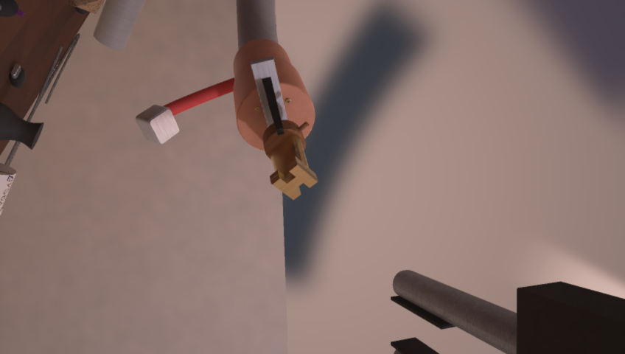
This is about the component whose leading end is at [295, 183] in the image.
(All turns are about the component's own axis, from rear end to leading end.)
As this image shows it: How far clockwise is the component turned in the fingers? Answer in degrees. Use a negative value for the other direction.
-29.9
